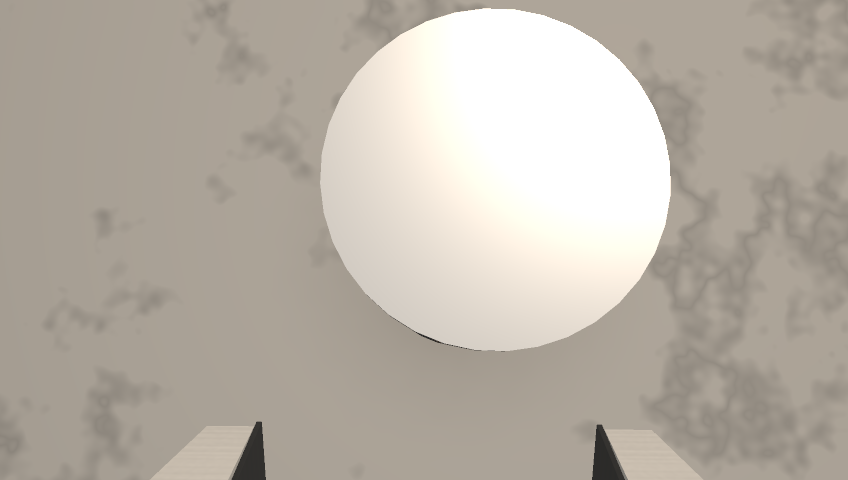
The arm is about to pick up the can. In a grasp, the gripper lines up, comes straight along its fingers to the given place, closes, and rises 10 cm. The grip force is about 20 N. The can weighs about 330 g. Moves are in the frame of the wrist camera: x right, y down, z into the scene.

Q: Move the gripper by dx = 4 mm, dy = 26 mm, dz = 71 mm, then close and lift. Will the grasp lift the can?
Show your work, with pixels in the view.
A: Open fingertips: [348, 474] and [540, 476]
Their height above the table: 79 mm
Way in: clear.
Between the pads: nothing. They close 27 mm to the side of it.
Answer: No

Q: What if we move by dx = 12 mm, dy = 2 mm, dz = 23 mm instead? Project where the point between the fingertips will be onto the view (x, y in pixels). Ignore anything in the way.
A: [499, 428]

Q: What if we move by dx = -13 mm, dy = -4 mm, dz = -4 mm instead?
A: [331, 433]

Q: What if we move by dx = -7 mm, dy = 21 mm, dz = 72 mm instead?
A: [397, 456]

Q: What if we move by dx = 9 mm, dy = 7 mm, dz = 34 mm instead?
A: [478, 440]

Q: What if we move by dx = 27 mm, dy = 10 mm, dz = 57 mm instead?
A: [551, 421]
